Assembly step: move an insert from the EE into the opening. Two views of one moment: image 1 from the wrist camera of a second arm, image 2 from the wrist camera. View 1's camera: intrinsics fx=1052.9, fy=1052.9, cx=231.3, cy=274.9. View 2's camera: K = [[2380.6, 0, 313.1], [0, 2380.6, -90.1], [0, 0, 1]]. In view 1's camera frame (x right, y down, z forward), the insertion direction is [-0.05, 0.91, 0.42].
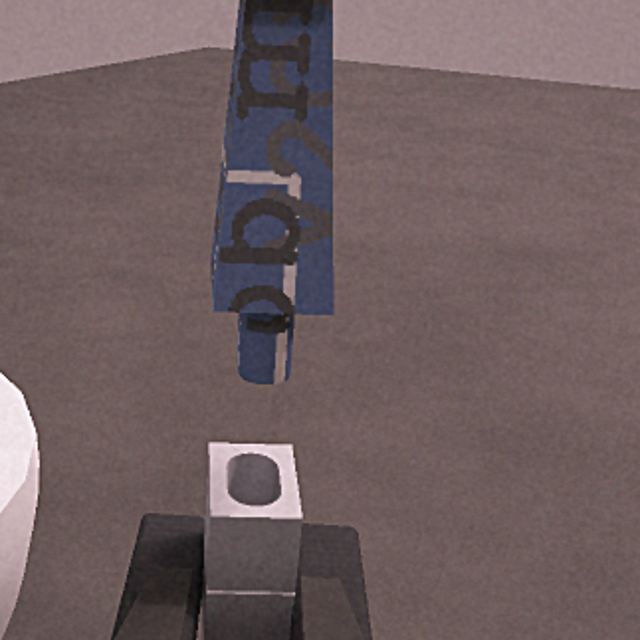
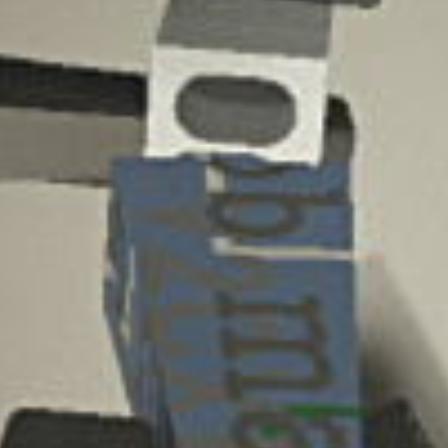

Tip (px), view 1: (263, 368)
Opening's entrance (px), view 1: (253, 478)
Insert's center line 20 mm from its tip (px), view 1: (274, 173)
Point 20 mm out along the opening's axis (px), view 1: (265, 310)
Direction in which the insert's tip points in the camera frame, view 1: [-0.04, 0.96, 0.28]
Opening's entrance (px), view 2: (235, 110)
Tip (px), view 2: (218, 184)
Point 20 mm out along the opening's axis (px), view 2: (213, 220)
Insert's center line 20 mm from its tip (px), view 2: (237, 314)
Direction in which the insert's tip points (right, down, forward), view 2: [-0.10, -0.30, 0.95]
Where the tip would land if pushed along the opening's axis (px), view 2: (233, 111)
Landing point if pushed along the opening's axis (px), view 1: (254, 479)

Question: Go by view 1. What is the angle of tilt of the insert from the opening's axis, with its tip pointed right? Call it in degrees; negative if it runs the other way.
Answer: 1

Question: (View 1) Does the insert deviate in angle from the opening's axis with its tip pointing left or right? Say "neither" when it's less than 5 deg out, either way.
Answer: neither

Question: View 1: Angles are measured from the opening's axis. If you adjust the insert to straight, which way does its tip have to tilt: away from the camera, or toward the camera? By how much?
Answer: Away from the camera, 8 degrees

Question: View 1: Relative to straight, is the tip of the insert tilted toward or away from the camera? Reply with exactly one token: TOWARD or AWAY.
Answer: TOWARD

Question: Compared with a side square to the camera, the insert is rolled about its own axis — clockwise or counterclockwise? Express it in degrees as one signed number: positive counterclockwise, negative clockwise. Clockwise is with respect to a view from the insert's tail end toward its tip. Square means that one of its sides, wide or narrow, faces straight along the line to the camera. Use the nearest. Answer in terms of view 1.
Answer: 5
